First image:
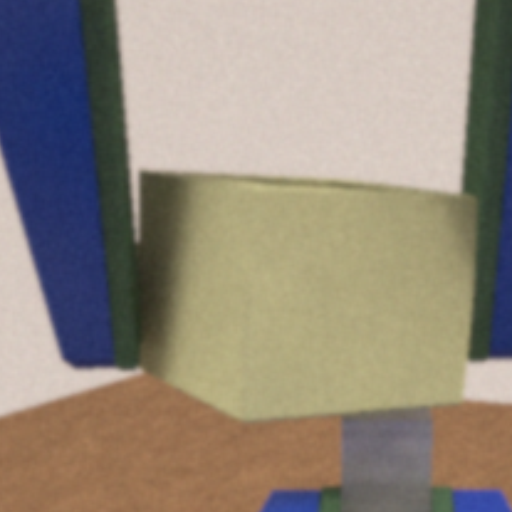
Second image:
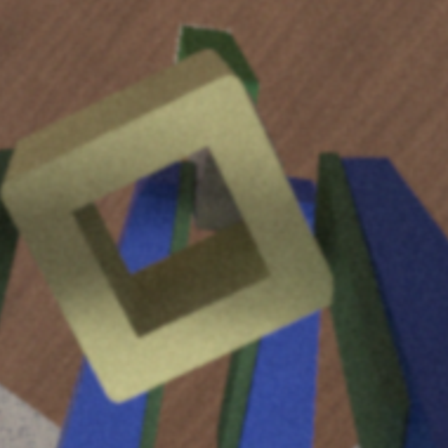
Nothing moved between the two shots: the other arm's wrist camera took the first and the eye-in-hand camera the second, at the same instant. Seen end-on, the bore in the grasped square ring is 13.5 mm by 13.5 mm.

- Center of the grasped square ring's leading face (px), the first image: (296, 386)
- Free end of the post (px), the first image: (386, 410)
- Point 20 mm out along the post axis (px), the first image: (387, 195)
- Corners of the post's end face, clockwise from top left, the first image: (344, 401), (429, 401), (432, 421), (340, 420)
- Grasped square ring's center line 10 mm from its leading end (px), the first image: (301, 280)
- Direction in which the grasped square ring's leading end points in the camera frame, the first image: [-0.07, 0.95, 0.30]
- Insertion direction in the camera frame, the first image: [0.00, 0.96, 0.29]
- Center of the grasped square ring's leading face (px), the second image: (160, 191)
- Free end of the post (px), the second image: (239, 196)
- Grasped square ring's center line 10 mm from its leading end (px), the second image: (166, 217)
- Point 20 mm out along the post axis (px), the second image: (252, 249)
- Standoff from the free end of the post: 2.4 mm
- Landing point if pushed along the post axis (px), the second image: (160, 186)
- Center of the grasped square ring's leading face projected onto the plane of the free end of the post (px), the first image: (296, 410)
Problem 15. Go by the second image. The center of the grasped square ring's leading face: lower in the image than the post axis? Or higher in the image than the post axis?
Higher
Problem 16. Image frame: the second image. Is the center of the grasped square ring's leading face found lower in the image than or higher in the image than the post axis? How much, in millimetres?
1.1 mm higher
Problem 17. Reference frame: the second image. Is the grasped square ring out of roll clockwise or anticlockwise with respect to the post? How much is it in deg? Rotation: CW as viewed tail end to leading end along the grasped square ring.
34° anticlockwise
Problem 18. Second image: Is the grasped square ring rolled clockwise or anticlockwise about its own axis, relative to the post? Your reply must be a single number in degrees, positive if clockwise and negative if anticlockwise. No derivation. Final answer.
-34
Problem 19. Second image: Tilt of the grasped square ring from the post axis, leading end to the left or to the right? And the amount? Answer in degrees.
4° left
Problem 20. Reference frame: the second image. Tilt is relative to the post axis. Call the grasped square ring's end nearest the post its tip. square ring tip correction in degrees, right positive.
4
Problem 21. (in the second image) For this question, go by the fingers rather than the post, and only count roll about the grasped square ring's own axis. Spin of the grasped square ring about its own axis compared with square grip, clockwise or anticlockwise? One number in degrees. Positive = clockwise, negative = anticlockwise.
-26
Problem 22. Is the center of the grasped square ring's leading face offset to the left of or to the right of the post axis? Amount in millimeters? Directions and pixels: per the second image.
8.6 mm left
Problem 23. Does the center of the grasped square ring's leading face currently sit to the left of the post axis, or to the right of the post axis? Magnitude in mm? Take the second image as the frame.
8.6 mm left
